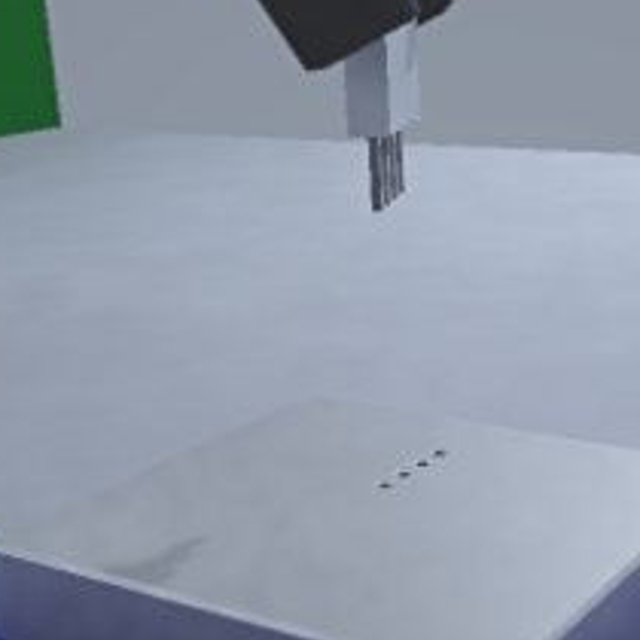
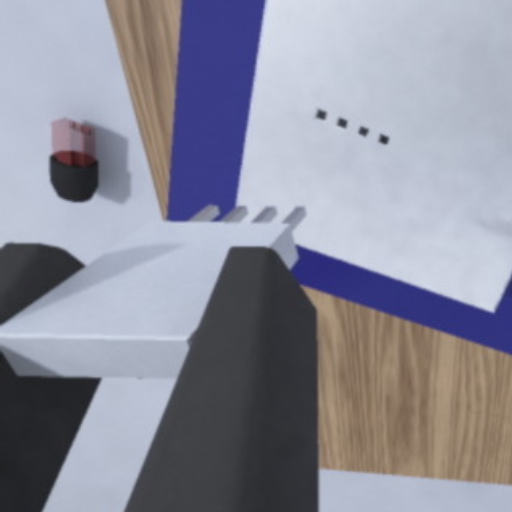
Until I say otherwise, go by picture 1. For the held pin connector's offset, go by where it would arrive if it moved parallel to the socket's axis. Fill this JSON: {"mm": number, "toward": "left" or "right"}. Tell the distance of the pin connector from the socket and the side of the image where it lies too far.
{"mm": 1.7, "toward": "left"}
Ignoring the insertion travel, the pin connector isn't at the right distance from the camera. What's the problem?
It's too far from the camera.
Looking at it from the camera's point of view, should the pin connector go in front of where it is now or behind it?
front
